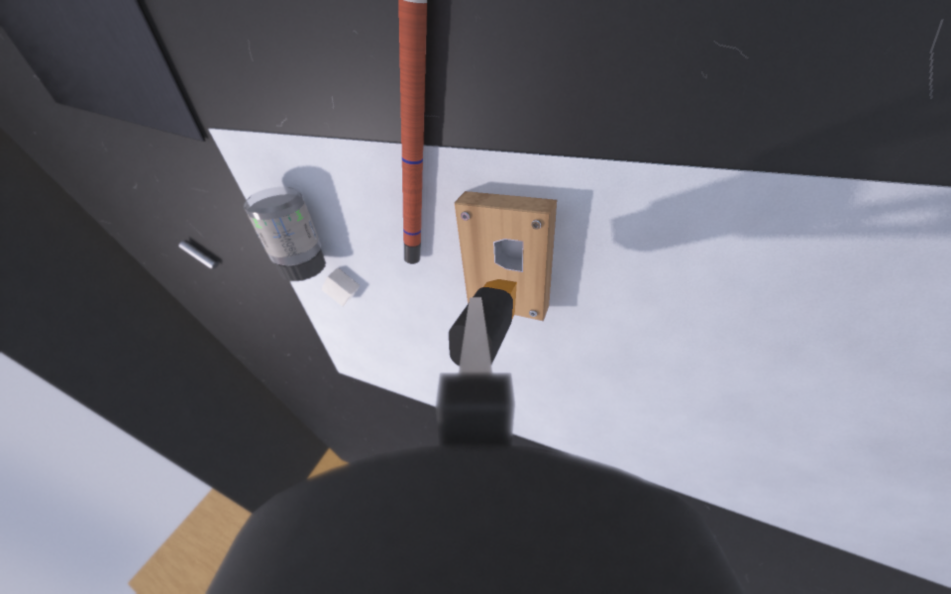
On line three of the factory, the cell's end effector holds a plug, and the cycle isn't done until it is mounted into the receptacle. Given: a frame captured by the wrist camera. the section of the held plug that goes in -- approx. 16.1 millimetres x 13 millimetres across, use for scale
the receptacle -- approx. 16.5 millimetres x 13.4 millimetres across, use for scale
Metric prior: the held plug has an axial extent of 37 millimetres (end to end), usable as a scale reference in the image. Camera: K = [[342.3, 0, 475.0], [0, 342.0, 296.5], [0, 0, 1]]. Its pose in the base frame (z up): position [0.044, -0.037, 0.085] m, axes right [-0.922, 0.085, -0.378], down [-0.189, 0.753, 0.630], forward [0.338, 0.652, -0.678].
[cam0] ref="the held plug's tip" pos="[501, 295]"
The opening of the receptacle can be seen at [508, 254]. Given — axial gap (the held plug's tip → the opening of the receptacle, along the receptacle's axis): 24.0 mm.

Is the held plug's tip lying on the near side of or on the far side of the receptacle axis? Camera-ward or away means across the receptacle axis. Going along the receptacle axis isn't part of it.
Far side

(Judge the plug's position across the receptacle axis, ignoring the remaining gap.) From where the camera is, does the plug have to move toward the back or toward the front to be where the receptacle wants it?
front

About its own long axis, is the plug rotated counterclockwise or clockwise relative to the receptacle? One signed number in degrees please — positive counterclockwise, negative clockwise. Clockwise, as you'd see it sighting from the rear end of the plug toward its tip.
-1

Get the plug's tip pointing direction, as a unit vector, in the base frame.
[0.05, 0.19, -0.98]

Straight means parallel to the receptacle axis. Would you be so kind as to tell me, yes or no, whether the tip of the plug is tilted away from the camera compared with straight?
Yes

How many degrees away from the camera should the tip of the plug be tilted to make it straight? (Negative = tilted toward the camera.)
-11°

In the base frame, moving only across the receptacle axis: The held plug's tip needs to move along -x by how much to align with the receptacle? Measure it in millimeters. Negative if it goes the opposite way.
-4.5

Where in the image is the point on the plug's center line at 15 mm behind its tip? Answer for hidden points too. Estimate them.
[490, 314]

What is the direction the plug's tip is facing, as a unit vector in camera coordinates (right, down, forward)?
[0.34, -0.48, 0.81]

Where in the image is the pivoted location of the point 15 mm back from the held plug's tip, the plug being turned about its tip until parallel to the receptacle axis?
[488, 319]

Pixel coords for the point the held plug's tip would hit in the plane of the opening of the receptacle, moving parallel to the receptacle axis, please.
[517, 263]

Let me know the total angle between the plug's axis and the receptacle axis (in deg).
11
